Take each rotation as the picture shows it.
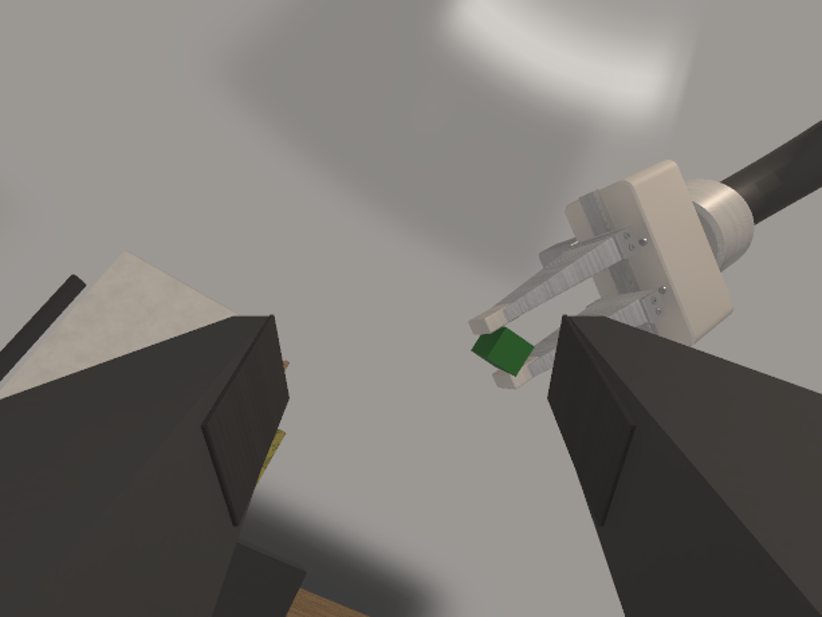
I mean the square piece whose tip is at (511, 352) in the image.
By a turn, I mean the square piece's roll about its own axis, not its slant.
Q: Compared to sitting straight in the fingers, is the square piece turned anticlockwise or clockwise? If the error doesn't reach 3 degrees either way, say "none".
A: Anticlockwise
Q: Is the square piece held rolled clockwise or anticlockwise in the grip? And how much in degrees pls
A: 31 degrees anticlockwise
